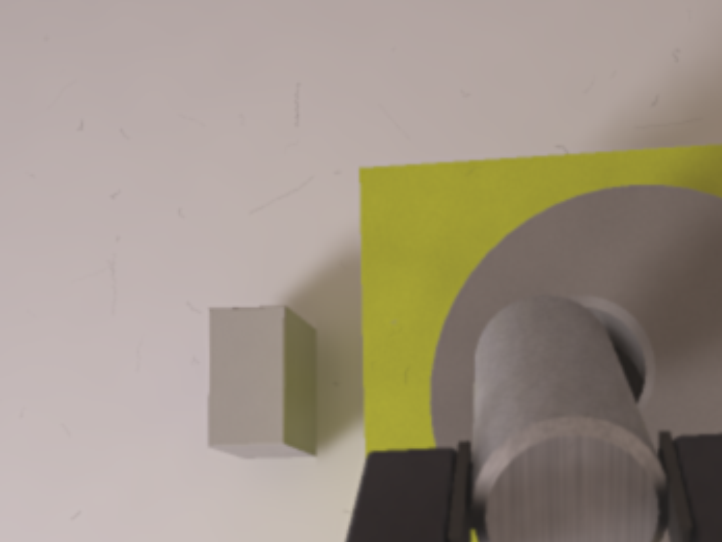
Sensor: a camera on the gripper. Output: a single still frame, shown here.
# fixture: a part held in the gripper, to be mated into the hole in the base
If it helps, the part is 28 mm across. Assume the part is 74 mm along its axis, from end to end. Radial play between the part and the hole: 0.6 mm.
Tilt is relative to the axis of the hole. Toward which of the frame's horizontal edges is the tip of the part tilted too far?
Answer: Toward the top edge
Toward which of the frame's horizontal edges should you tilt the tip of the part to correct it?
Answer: Toward the bottom edge
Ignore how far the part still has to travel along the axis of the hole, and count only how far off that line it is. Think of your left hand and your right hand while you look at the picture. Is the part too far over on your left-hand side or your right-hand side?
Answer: It's too far over on the left-hand side.
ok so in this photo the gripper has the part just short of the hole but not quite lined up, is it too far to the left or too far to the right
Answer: too far to the left
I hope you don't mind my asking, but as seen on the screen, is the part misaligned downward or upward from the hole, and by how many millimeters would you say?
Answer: Downward, 1 mm
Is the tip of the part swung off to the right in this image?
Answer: No.
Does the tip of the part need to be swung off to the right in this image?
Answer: Yes.
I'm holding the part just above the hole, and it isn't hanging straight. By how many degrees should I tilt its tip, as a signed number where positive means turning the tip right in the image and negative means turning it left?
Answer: 7°
